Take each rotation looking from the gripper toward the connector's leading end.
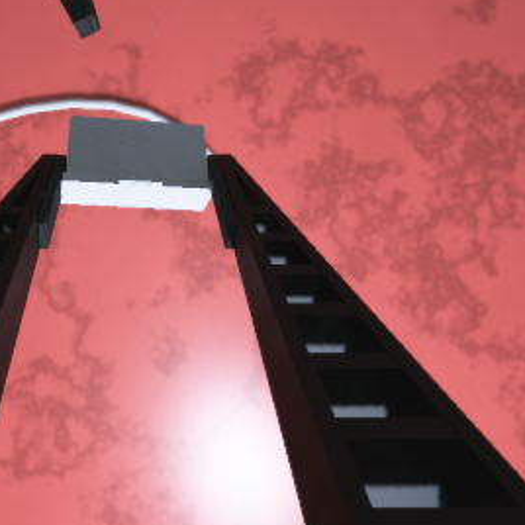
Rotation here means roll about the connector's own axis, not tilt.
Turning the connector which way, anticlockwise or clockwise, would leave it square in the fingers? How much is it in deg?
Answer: anticlockwise, 9 deg

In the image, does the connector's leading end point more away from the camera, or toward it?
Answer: away

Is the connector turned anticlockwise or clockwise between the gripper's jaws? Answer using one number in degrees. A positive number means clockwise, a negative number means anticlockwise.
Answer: 9
